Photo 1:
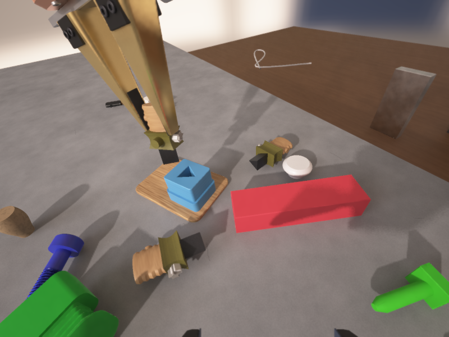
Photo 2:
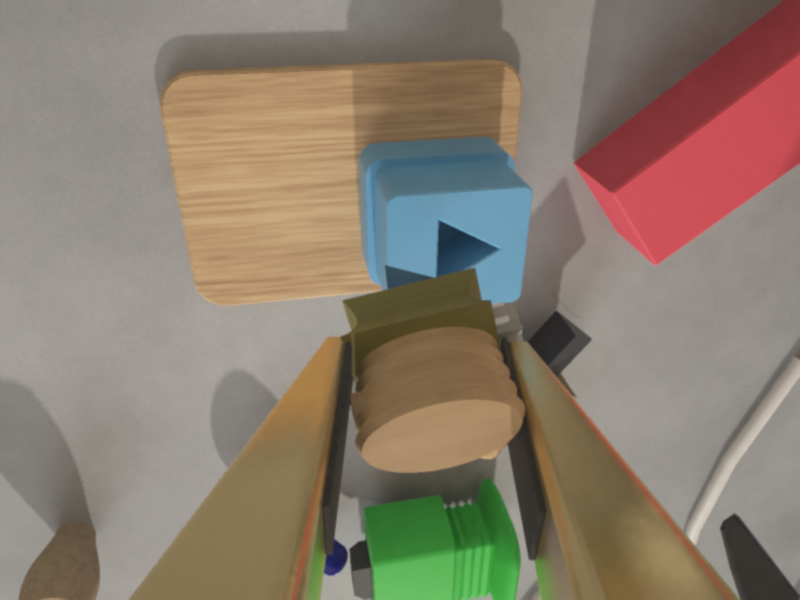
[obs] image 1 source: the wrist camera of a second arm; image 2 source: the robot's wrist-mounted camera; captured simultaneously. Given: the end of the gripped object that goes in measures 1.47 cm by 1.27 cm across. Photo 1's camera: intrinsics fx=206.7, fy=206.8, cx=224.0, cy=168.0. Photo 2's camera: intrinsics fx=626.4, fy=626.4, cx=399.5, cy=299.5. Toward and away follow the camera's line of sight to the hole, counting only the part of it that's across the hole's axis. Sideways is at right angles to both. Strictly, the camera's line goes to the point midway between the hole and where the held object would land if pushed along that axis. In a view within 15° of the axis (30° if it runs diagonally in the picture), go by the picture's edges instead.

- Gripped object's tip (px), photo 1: (171, 161)
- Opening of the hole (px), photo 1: (186, 172)
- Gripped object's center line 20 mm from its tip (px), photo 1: (165, 141)
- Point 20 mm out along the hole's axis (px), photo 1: (181, 156)
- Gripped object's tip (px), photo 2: (411, 289)
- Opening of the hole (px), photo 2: (458, 252)
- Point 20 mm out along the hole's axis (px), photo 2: (484, 296)
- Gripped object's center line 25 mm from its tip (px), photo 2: (422, 343)
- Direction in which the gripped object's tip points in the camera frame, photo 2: [-0.06, -0.41, 0.91]
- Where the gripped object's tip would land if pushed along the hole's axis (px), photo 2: (401, 265)
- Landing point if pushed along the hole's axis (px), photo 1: (174, 169)
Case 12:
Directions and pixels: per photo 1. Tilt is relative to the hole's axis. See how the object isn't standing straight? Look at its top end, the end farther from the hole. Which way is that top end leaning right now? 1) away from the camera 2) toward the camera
1
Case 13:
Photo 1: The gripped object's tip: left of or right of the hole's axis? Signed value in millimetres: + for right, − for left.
-9.8
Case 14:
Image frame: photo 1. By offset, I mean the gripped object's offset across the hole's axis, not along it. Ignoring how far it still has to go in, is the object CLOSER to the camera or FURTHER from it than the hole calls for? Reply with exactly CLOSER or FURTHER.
FURTHER
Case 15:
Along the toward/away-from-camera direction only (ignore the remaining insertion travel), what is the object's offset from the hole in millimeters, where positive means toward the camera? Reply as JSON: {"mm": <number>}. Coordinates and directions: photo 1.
{"mm": -9.7}
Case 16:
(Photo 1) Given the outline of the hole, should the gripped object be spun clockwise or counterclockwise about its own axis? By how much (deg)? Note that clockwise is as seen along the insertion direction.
13° clockwise
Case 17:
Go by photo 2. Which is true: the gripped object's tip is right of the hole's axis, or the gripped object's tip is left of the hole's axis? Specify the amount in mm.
13.2 mm left
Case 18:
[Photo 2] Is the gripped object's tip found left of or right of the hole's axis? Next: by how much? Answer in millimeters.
13.2 mm left
